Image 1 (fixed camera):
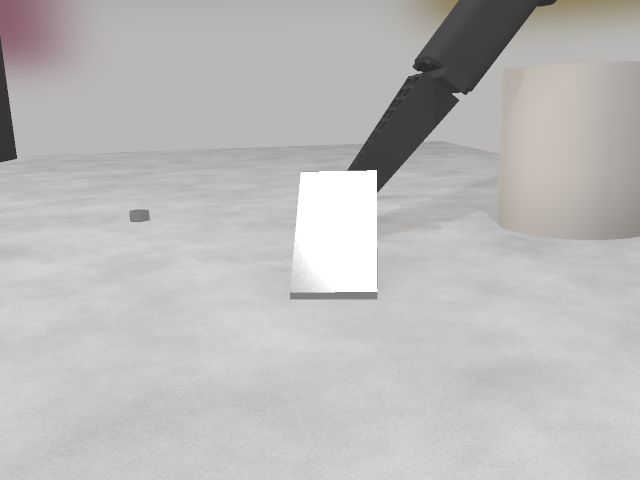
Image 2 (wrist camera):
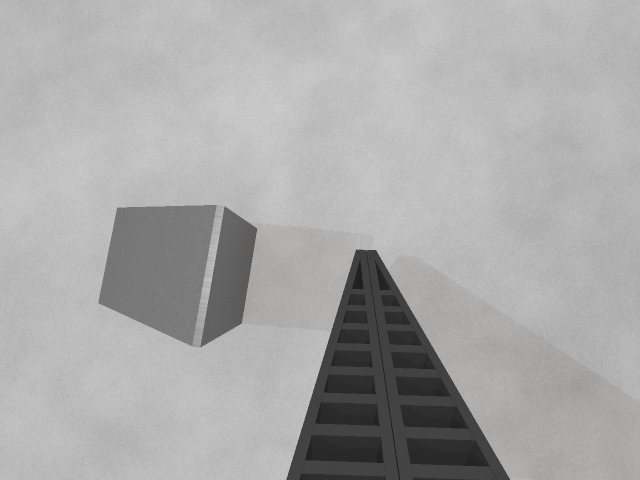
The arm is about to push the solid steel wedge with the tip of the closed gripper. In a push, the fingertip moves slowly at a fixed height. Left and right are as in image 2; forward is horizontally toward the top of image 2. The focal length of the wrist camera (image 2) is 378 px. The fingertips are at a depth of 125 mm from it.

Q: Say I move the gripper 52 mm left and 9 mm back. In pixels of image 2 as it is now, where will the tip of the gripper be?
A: (208, 295)

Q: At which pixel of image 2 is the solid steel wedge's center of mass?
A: (184, 267)

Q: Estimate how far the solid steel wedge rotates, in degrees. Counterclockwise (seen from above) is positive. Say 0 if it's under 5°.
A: -23
